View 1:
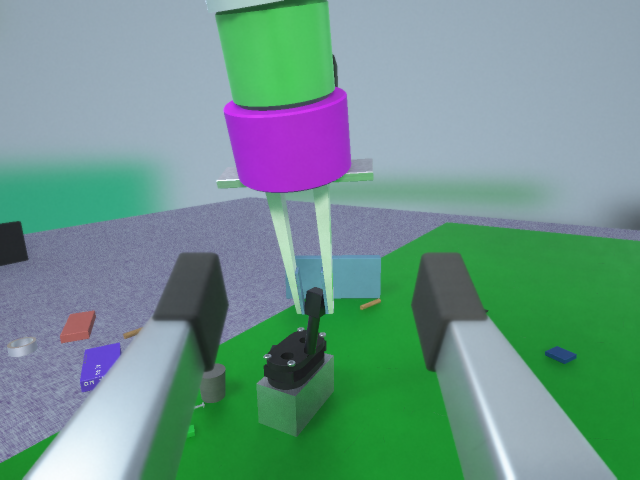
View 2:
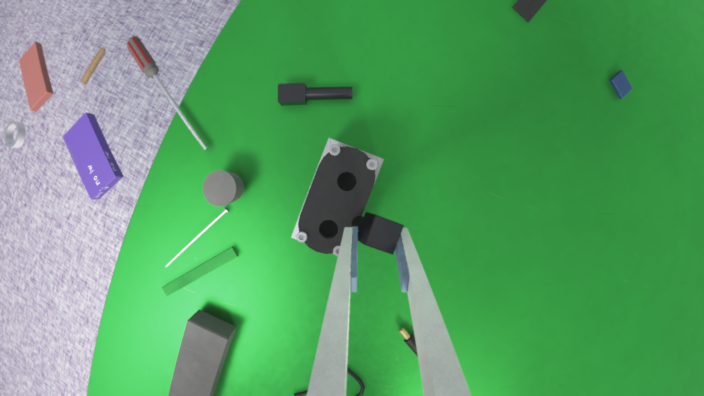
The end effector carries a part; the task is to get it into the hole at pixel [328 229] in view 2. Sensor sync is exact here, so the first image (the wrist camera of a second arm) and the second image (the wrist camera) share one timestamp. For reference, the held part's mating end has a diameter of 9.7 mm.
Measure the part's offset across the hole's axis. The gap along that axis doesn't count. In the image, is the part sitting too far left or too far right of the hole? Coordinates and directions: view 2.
Right

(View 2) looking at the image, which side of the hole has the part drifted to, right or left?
right

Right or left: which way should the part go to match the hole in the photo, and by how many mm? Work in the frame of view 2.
Left, 18.3 mm

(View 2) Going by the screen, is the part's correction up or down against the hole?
The correction is down on the screen.

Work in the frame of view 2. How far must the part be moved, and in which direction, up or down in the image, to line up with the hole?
3.4 mm down

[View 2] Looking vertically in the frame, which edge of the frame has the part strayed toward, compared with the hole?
The top edge

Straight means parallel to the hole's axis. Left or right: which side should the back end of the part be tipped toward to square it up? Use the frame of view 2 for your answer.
Left

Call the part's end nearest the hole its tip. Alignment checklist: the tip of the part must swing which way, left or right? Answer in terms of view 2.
right

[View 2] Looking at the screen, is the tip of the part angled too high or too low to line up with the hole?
Too low

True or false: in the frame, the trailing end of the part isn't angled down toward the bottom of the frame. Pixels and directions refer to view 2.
True

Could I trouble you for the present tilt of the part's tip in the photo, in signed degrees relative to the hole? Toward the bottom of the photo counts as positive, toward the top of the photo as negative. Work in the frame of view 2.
+2.3°
